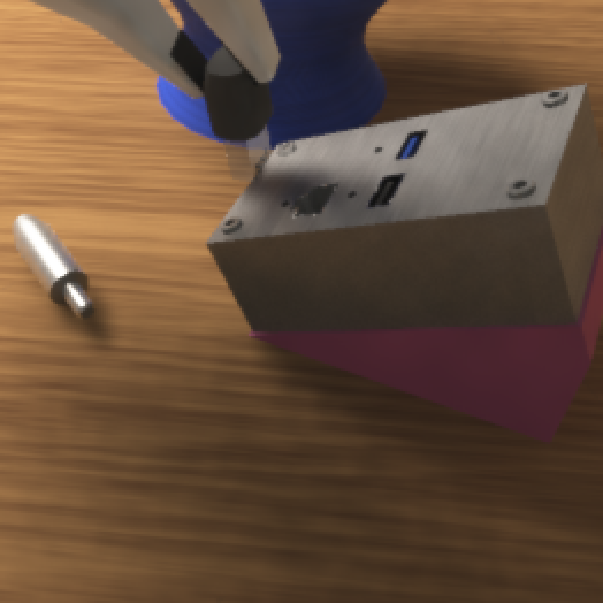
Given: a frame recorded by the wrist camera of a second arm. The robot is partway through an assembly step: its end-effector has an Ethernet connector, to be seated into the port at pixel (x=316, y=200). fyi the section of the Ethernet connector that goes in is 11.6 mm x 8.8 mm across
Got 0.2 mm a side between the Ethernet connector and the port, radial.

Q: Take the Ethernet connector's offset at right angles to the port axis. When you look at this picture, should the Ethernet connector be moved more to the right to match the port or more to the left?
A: right
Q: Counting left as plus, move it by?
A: -11.2 mm
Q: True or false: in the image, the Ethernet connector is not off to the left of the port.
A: False
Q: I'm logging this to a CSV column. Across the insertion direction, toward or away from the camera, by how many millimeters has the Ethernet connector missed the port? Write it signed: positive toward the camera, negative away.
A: -26.6
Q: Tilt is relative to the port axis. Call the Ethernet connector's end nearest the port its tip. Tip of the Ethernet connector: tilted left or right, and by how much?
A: Left by 11.2°
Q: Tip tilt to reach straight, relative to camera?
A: 17.8° toward the camera.
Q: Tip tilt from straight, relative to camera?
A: 17.8° away from the camera.
